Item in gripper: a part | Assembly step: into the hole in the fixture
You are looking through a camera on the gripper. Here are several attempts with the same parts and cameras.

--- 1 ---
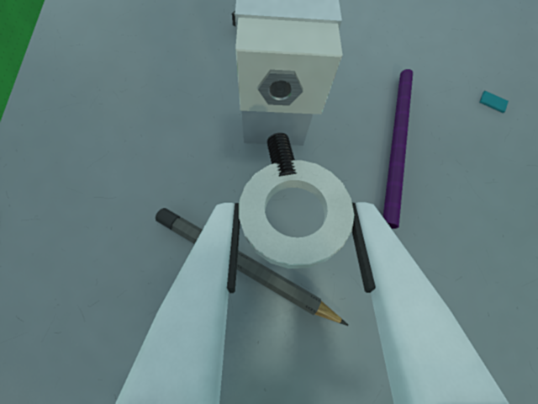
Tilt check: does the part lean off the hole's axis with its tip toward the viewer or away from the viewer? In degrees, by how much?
Away, 3°
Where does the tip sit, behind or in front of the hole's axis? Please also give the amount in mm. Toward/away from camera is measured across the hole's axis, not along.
Behind, 0.4 mm
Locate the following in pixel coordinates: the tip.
[277, 139]
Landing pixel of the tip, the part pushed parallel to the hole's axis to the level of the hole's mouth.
[277, 91]
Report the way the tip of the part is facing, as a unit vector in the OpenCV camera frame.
[-0.18, -0.89, 0.43]
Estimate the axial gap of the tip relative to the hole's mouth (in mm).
27.8 mm

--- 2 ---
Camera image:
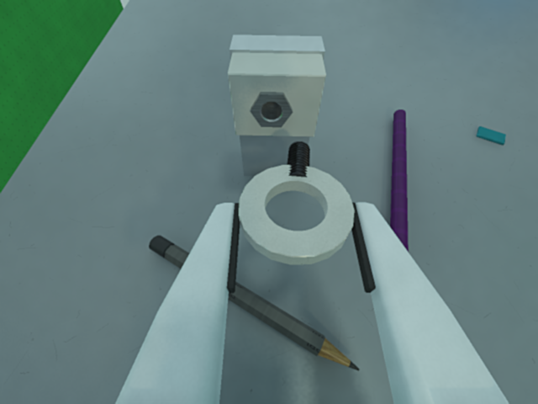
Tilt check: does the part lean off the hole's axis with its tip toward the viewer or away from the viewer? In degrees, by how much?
Away, 3°
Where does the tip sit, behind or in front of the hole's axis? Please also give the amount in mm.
Behind, 4.0 mm
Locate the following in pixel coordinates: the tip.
[299, 149]
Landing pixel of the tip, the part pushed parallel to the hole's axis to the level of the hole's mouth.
[297, 117]
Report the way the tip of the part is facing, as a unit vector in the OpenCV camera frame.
[0.12, -0.78, 0.61]
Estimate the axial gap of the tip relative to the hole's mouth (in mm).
23.5 mm

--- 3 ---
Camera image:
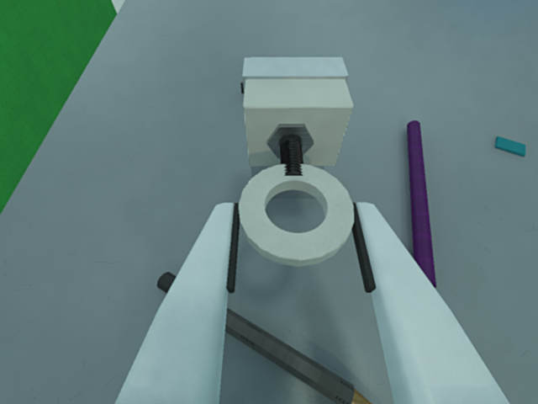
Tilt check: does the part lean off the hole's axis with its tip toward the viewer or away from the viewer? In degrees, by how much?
0°
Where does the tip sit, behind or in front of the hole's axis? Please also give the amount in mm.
0.0 mm
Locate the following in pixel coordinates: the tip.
[290, 146]
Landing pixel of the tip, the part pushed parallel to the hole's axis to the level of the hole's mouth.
[290, 144]
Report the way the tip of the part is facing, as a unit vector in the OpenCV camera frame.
[0.00, -0.82, 0.57]
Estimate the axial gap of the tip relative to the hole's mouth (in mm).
1.3 mm

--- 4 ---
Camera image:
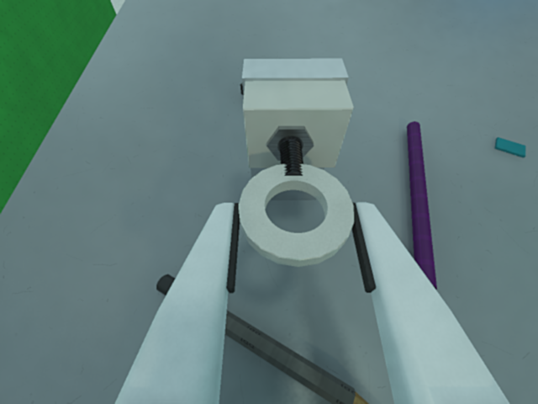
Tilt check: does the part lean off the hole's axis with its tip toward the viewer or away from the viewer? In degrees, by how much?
0°
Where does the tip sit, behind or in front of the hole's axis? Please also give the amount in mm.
In front, 0.1 mm
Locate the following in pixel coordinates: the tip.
[290, 146]
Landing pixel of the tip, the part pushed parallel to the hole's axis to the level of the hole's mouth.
[290, 145]
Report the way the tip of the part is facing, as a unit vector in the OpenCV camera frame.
[0.00, -0.82, 0.57]
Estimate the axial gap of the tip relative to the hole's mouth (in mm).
0.2 mm

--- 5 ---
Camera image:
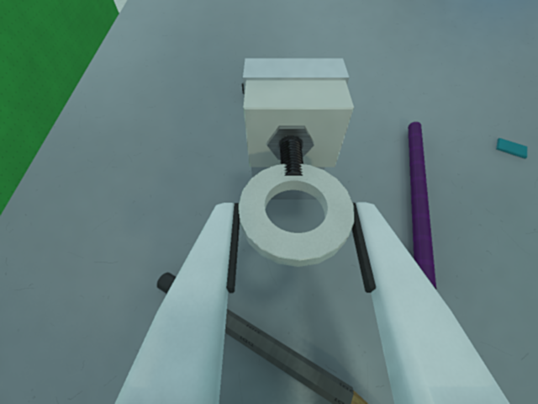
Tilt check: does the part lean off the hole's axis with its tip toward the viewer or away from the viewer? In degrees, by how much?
0°
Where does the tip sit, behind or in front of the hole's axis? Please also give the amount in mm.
In front, 0.3 mm
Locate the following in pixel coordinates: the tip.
[290, 146]
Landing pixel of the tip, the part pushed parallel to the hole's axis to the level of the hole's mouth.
[290, 144]
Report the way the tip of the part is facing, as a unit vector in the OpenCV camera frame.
[0.00, -0.82, 0.57]
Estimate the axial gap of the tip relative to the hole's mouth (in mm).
0.7 mm

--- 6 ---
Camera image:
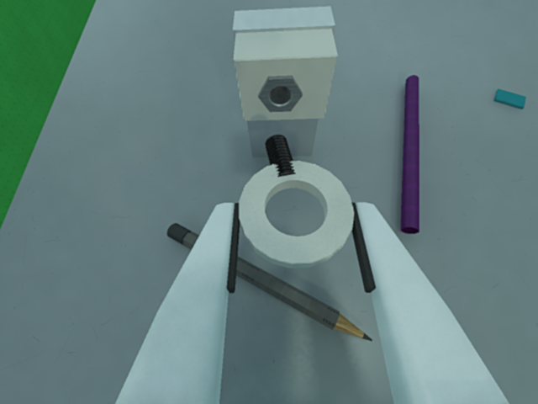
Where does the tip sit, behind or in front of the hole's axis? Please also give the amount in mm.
Behind, 1.3 mm
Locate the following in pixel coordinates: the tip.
[275, 141]
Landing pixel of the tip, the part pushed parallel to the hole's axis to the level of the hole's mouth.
[274, 99]
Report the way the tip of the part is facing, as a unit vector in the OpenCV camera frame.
[-0.20, -0.86, 0.46]
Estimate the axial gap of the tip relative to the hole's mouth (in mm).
27.3 mm

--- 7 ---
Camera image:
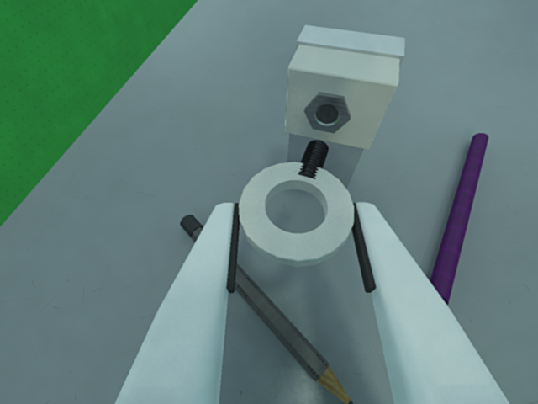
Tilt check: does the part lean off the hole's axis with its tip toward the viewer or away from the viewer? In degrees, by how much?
0°
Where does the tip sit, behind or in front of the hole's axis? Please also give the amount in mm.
Behind, 5.3 mm
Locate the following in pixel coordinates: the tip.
[318, 147]
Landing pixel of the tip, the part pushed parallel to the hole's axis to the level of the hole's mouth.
[324, 124]
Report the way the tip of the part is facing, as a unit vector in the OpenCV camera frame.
[0.35, -0.79, 0.51]
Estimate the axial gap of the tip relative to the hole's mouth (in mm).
16.2 mm
